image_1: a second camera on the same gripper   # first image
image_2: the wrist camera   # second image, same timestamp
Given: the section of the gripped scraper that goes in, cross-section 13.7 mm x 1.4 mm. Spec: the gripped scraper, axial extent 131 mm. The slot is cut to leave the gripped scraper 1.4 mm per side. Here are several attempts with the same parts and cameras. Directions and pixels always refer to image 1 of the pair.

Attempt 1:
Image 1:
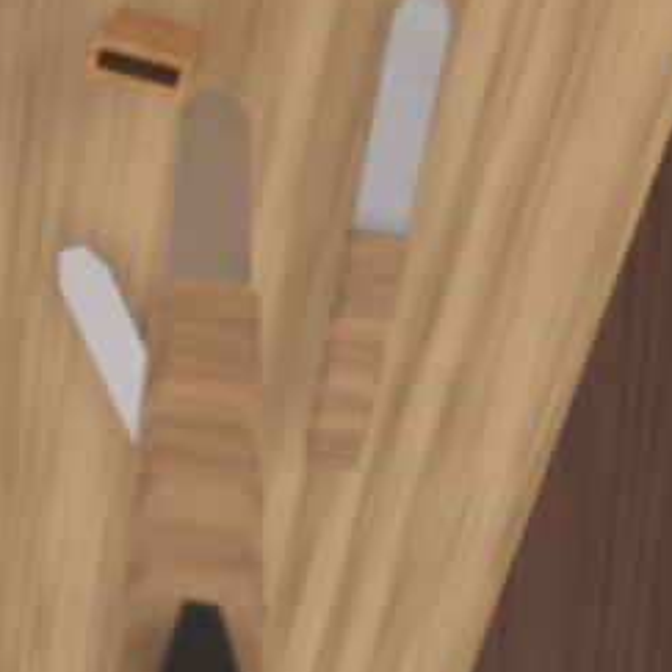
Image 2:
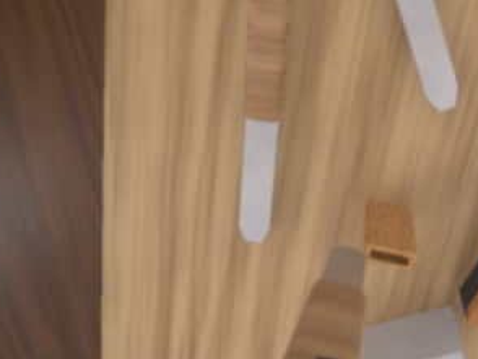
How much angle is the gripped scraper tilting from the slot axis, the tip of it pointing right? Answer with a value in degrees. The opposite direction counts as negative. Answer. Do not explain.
-1
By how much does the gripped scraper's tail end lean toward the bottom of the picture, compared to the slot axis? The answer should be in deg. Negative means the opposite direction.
18
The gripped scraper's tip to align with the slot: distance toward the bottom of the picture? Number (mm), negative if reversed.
-5.1
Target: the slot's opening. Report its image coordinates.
[138, 68]

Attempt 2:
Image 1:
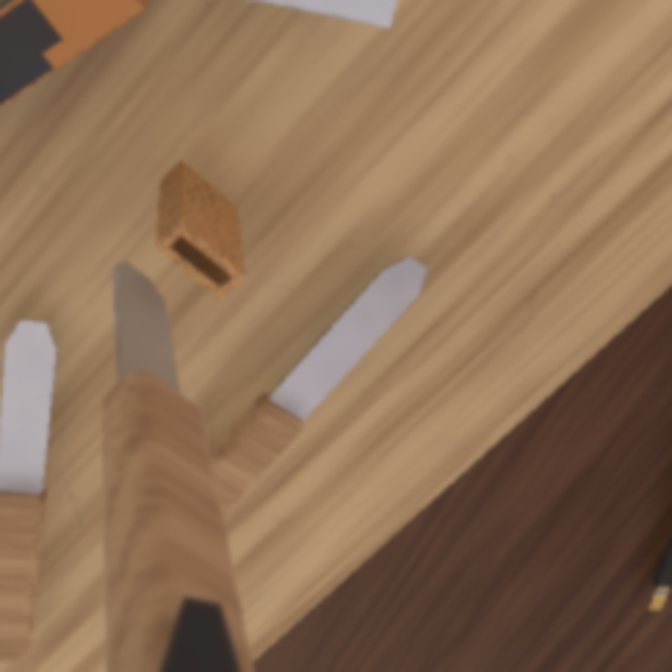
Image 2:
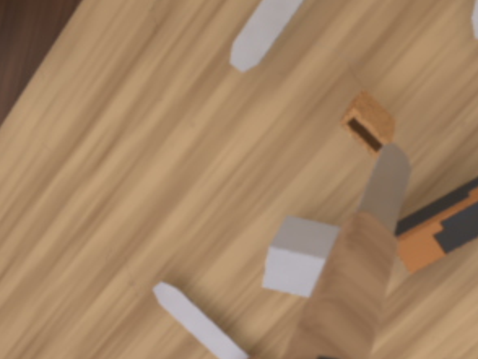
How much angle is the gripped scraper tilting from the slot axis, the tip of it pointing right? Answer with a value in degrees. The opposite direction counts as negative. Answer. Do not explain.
-5
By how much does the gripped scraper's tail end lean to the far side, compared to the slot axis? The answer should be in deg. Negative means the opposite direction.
-6
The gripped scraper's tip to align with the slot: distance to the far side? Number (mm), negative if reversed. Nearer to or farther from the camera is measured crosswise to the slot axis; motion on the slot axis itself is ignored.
1.7
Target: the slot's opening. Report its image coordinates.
[200, 262]

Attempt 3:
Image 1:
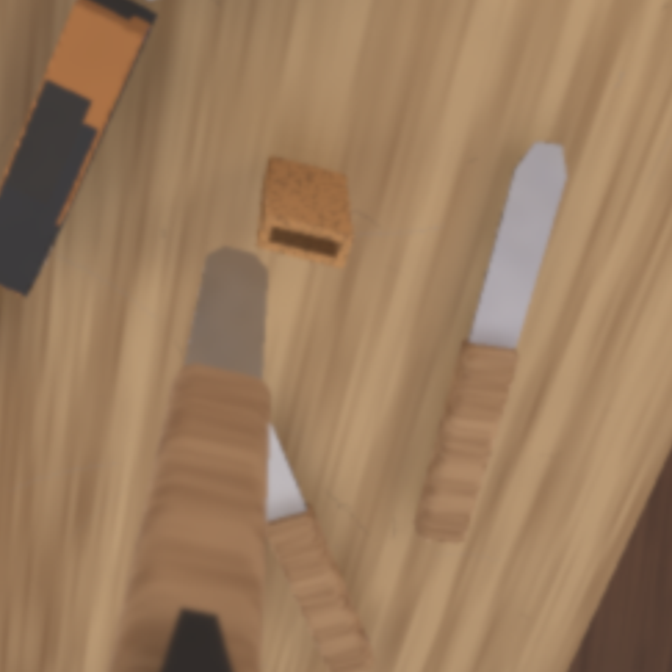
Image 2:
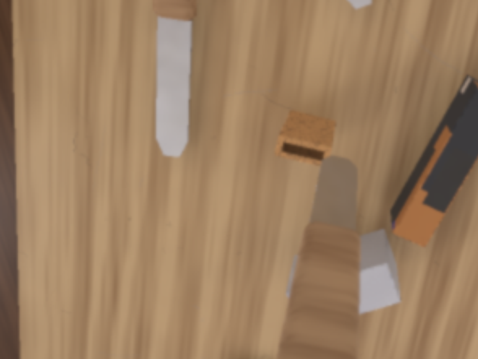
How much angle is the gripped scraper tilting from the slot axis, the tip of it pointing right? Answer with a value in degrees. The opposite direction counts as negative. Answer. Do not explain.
0
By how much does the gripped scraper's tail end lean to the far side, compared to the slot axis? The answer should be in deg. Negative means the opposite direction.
-3
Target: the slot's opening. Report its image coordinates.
[304, 242]
